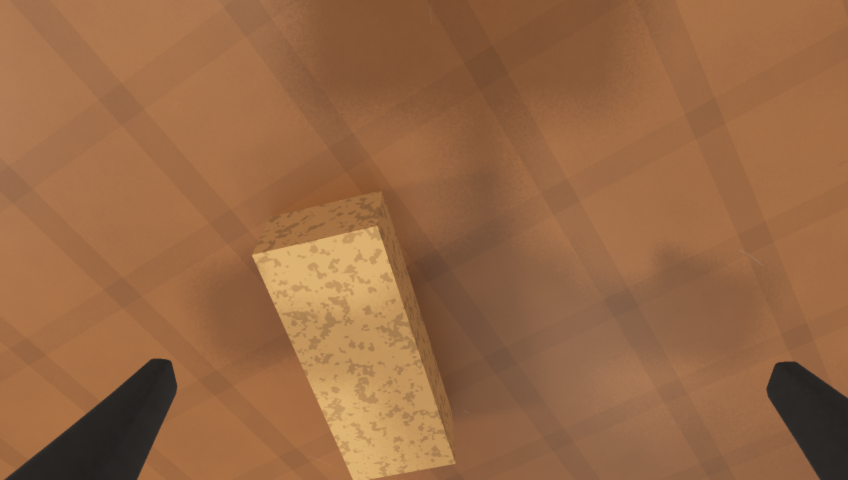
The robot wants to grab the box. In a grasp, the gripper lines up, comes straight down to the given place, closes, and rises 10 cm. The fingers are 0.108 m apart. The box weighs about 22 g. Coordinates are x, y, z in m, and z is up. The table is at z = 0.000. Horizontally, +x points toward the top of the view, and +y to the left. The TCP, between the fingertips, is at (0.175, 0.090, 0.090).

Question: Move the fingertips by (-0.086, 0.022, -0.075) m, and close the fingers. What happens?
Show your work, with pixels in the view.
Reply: Open fingertips: (234, 422) and (539, 423)
Their height above the table: 0.016 m
Way in: clear.
The fingers overlap it by 0.009 m from their tips.
Width at the pads: 0.039 m
Once gripped, the pads press on it about 15° from head-on.
Weight: about 22 g
Center of mass: (367, 346), 0.032 m horizontally from the middle of where it's gripped
The pads can hold that.
Answer: It's held firmly, and lifts cleanly.

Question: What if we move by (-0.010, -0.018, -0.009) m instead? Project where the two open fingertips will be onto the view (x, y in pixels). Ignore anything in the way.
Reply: (290, 380) and (823, 382)

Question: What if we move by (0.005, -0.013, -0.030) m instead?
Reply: (279, 265) and (767, 268)
